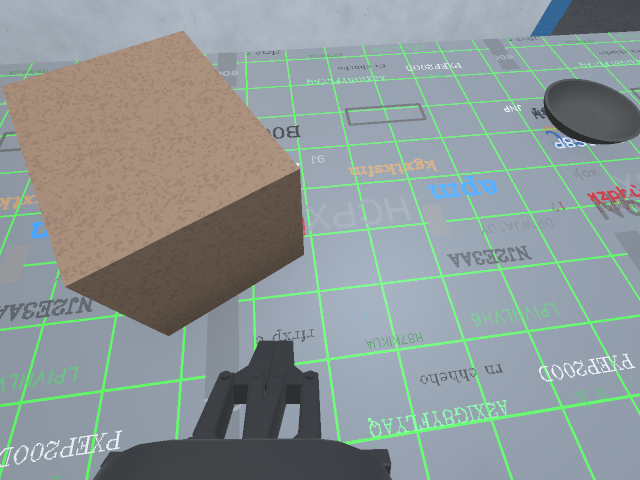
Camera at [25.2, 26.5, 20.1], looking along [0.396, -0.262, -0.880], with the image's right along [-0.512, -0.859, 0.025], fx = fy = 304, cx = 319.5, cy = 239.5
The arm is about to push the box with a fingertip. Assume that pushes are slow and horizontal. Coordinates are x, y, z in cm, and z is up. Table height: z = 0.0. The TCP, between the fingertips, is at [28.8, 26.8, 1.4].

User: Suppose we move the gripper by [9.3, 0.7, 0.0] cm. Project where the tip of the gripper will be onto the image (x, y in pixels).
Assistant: [206, 233]

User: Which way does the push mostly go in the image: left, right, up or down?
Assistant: up

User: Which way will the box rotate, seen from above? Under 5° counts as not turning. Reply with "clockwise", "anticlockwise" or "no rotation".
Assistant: no rotation

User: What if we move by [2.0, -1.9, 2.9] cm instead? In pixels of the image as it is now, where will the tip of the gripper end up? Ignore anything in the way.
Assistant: [285, 287]

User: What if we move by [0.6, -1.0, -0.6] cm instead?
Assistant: [286, 333]

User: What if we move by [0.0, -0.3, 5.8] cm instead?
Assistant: [269, 322]
